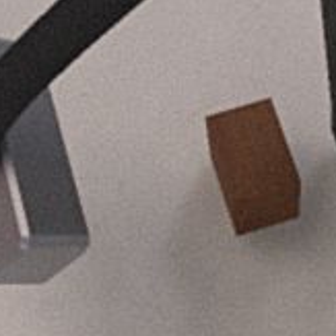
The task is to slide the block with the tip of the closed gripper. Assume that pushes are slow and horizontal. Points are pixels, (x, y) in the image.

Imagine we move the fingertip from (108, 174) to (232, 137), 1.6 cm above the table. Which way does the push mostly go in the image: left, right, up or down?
right

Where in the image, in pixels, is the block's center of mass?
(253, 168)

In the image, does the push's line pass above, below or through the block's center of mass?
Above it

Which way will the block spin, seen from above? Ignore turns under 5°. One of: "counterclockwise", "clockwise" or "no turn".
clockwise
